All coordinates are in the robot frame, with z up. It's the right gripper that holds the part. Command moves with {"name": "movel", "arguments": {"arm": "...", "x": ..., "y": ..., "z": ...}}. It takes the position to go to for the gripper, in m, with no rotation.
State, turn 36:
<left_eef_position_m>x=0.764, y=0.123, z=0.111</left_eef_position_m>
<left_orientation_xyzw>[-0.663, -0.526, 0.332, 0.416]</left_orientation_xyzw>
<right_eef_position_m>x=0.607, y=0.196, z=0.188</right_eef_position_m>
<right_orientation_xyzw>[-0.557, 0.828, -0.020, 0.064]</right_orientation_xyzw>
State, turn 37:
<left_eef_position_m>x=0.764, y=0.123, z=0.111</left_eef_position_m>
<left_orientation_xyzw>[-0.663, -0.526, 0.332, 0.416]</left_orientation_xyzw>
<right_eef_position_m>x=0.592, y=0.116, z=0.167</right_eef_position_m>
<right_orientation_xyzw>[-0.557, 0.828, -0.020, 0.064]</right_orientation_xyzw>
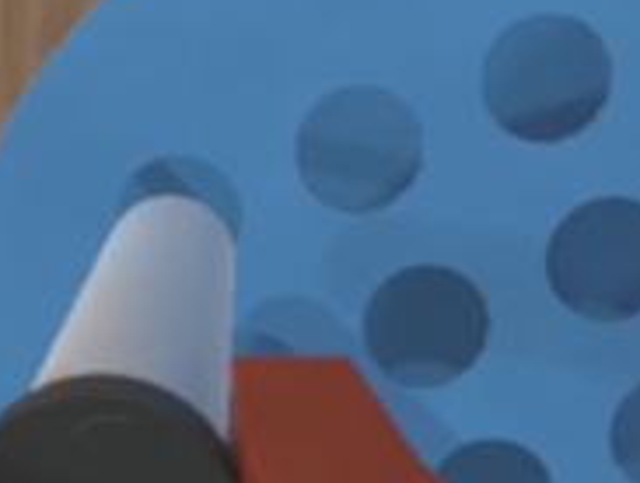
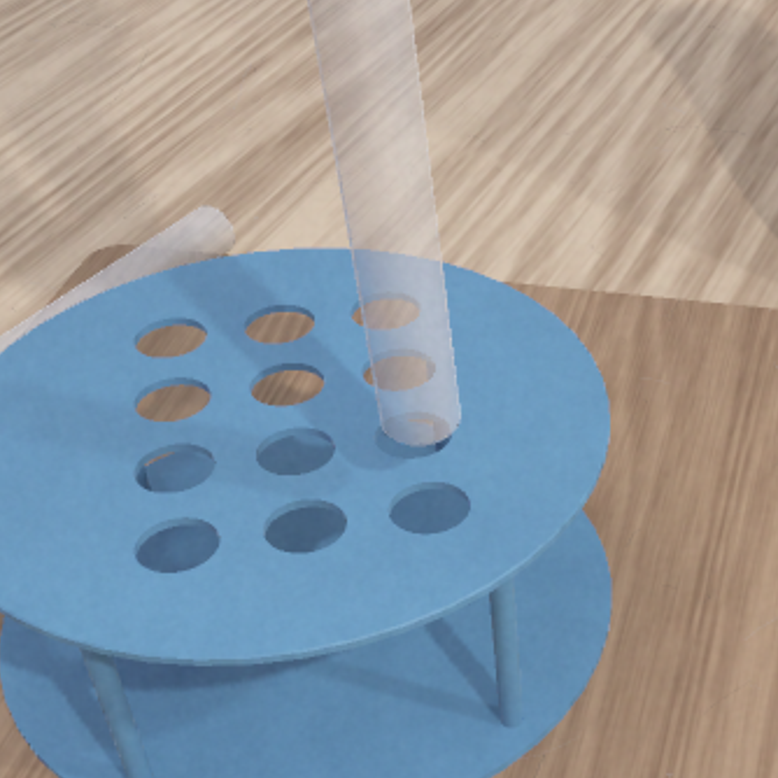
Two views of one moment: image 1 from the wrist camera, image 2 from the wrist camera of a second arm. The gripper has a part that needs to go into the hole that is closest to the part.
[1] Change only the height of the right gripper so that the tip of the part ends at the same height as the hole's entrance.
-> {"name": "movel", "arguments": {"arm": "right", "x": 0.592, "y": 0.116, "z": 0.148}}
